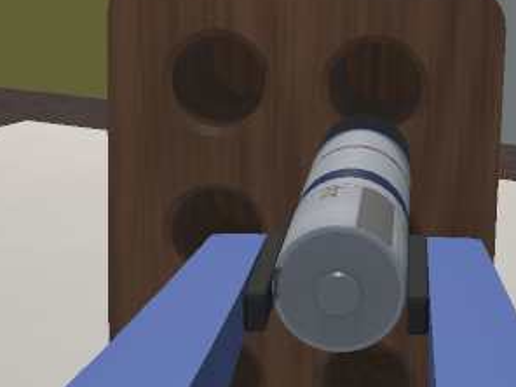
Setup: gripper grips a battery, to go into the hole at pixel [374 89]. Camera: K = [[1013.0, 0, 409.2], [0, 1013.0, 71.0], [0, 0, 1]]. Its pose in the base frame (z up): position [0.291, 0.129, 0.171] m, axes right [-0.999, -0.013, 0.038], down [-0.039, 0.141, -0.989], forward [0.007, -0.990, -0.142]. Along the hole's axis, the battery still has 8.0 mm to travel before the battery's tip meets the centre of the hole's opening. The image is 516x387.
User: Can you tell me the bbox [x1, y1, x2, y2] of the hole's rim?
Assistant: [328, 42, 421, 135]
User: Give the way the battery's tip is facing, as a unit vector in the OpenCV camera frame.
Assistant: [0.01, -0.19, 0.98]
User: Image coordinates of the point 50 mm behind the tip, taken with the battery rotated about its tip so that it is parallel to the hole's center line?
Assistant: (331, 267)
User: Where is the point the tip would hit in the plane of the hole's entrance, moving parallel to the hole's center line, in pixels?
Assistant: (367, 147)
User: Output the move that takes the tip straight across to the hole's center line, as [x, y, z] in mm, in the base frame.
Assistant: [-0.8, 0.0, 9.6]
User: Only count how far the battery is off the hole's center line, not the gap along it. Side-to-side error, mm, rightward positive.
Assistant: -1.2 mm
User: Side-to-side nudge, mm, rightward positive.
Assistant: 1.2 mm
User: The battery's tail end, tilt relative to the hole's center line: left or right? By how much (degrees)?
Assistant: right, 1 degree
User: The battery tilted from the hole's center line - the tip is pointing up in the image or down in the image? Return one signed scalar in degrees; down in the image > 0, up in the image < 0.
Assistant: -3
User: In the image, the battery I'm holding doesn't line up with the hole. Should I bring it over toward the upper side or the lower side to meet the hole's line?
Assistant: upper
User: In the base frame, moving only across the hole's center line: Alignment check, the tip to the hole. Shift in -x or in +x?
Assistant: -x
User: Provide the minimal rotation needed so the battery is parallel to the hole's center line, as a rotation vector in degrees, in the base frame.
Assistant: [3, 0, -1]
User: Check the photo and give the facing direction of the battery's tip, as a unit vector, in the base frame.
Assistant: [0.00, -1.00, 0.05]
